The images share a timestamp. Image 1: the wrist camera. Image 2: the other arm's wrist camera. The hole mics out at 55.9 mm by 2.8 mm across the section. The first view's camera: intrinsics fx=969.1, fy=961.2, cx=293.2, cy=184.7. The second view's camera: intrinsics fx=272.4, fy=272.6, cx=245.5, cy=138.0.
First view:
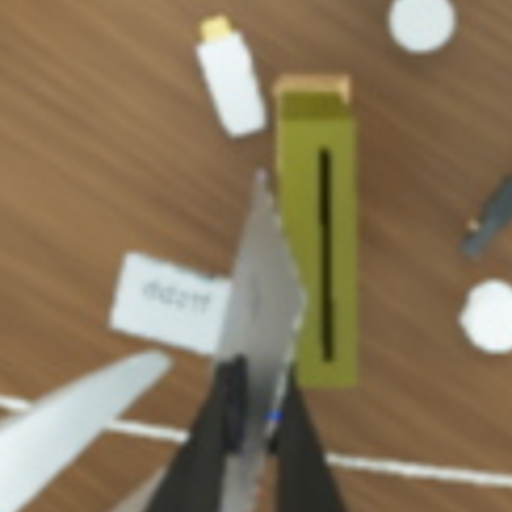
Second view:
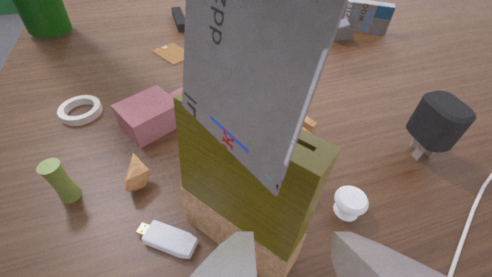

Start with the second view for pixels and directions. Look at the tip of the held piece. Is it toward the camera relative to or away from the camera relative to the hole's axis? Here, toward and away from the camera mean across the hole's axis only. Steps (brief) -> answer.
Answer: The second view: leading end at [222, 143], hole at [253, 118]
The first view: leading end at [235, 272], hole at [326, 257]
Let g be the gap along the axis, d the offset away from the second view's camera, and s the offset to the right in the second view
s ≈ -10.7 mm
In the second view it looks -9.8 mm out along the axis: 0.81 g + 0.59 d + 0.03 s = -9.8
In the first view it looks -22.8 mm across the axis (right is positive): 0.9 d + 0.44 s = -22.8
Solving: g = 2.9 mm, d = -20.1 mm
Answer: toward
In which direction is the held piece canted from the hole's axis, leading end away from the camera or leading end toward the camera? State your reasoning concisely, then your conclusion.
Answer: Leading end at [222, 143]
30 mm back along its center line: [235, 59]
If it were straight, that would be at [225, 61]
The difference has a component of 3.0 px away from the camera
At about 1.6 px/mm, that's 3.0 / 1.6 = 1.9 mm
Its rear end leans asin(1.9 / 30) = 4° that way, so its leading end points toward the camera
Answer: toward
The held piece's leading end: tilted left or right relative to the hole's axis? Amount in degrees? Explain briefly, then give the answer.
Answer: Leading end at [222, 143]
30 mm back along its center line: [235, 59]
If it were straight, that would be at [225, 61]
The difference has a component of 9.2 px right
At about 3.64 px/mm, that's 9.2 / 3.64 = 2.5 mm
Its rear end leans asin(2.5 / 30) = 5° that way, so its leading end points left
Answer: 5° left
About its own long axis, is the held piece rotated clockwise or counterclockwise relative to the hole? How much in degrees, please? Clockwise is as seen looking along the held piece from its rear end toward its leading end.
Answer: 15° clockwise
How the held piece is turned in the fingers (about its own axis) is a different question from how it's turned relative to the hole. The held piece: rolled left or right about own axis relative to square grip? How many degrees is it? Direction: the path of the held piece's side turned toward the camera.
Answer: 14° left
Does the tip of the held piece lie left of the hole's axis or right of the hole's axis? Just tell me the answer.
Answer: left
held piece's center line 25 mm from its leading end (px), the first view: [241, 310]
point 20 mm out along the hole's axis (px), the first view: [330, 283]
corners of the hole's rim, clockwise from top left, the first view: [318, 148], [330, 148], [333, 361], [322, 361]
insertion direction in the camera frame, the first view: [-0.01, -0.22, 0.98]
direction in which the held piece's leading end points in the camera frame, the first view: [-0.11, -0.25, 0.96]
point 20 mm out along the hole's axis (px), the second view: [259, 73]
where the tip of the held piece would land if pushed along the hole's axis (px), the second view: [222, 149]
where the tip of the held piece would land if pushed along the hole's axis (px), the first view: [235, 269]
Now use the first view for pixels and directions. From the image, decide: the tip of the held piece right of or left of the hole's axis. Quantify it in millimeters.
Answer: 22.6 mm left
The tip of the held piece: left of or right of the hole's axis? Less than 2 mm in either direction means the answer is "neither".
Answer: left
